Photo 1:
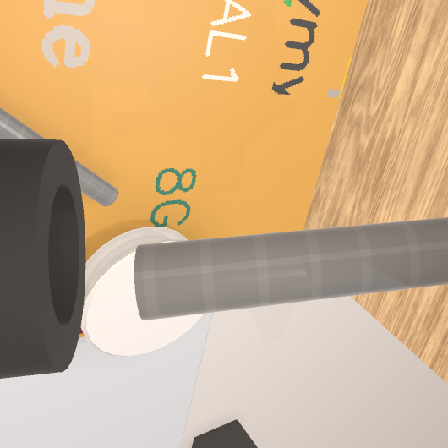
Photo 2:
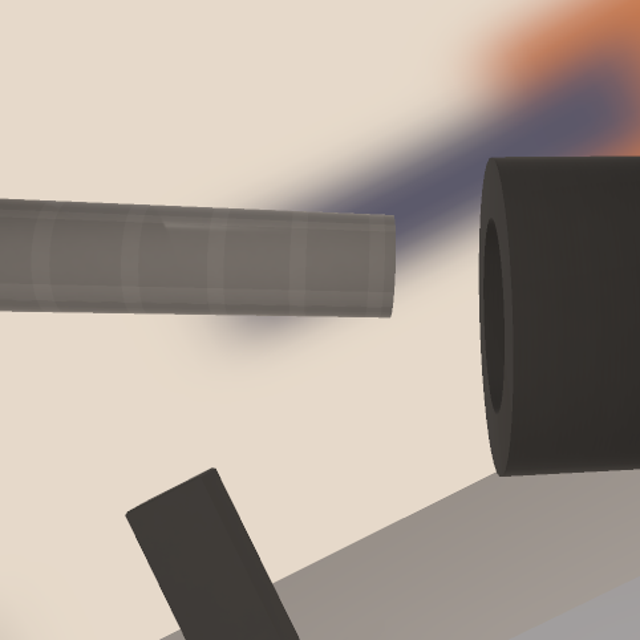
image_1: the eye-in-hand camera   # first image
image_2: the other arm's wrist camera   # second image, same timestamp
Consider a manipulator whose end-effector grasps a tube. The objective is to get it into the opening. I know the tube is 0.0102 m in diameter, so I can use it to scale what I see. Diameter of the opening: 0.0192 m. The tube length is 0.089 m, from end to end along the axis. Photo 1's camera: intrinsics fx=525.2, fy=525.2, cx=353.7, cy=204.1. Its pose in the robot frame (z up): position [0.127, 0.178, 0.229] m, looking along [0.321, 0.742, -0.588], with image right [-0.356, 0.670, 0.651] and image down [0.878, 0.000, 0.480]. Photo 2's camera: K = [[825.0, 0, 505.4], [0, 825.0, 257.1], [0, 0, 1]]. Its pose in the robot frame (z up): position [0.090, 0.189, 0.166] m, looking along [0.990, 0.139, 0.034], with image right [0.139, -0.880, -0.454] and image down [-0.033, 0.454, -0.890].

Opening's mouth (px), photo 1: [65, 254]
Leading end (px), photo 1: [141, 282]
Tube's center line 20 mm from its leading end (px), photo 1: [289, 266]
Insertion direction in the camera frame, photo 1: [-0.95, 0.02, -0.31]
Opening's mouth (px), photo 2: [492, 315]
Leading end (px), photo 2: [391, 266]
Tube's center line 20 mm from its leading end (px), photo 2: [177, 260]
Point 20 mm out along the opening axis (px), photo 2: [284, 321]
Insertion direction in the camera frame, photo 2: [0.99, -0.02, 0.12]
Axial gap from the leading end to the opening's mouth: 9.8 mm
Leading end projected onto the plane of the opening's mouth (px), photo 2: [489, 264]
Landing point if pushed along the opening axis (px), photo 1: [60, 287]

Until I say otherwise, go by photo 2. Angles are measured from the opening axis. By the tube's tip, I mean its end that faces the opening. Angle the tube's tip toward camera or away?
toward

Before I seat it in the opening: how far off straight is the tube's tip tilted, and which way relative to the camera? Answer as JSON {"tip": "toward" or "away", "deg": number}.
{"tip": "away", "deg": 5}

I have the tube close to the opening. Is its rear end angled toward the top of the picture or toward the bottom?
Top

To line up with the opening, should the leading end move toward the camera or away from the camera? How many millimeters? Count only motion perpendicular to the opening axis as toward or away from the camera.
1.7 mm toward

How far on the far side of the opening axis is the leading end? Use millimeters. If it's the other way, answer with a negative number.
+1.7

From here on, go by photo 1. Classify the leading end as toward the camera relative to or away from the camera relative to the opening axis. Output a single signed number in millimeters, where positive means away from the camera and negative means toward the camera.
-3.1

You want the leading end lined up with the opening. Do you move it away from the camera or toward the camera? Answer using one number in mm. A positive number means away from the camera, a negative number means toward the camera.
+3.1
